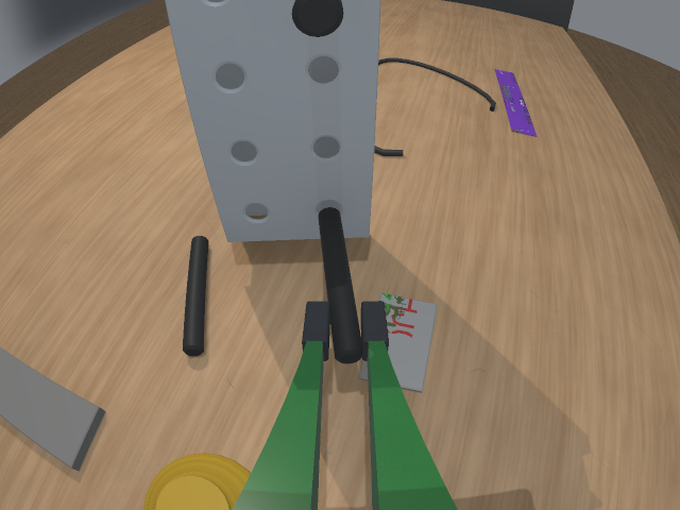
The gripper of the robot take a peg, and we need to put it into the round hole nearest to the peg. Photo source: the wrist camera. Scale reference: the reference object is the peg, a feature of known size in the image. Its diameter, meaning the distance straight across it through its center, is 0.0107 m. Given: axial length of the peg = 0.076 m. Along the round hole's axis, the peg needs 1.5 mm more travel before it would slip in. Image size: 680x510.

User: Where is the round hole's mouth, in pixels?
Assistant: [329, 210]

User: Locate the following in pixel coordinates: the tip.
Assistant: [328, 213]

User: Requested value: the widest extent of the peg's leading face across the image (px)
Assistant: 16

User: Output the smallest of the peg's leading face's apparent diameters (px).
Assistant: 12

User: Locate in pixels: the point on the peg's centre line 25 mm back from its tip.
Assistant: [334, 253]

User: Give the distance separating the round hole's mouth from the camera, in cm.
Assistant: 18.6 cm

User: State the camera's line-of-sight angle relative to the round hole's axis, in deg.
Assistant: 43

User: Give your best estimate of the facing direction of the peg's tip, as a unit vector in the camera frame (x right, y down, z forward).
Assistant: [-0.12, -0.76, 0.64]

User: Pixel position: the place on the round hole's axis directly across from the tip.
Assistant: [329, 212]

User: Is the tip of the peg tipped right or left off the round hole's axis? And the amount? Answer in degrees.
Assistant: 5° left
